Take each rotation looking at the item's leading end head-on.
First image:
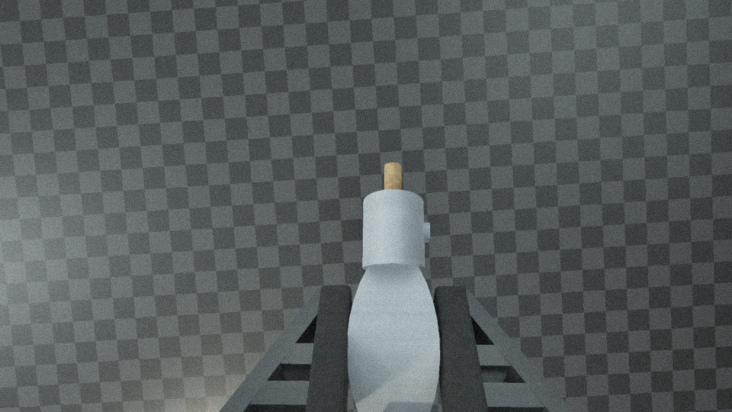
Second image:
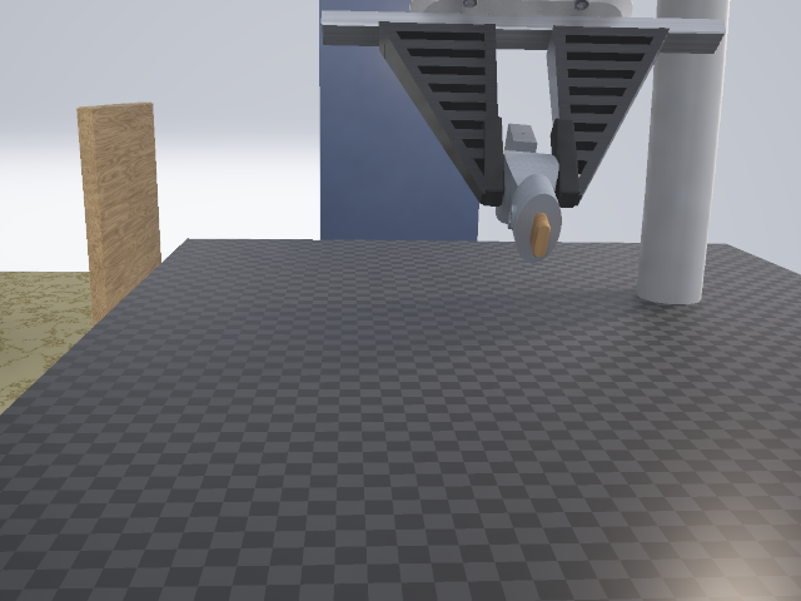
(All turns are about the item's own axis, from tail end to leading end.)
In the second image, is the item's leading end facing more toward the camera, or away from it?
Toward
